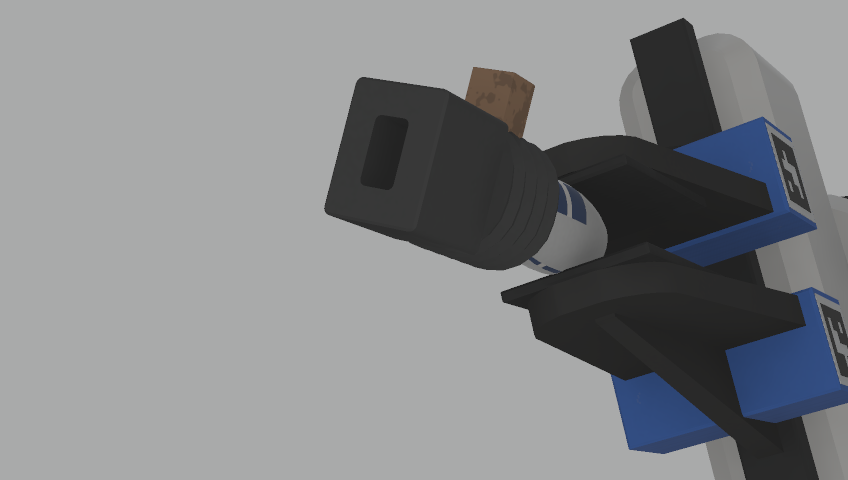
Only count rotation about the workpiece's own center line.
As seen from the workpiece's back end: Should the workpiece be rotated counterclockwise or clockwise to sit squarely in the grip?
Clockwise

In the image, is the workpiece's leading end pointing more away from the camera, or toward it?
Toward

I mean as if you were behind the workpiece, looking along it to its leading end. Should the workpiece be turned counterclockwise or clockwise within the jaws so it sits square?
Clockwise

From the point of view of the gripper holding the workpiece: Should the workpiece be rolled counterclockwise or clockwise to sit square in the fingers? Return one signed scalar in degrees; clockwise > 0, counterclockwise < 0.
29
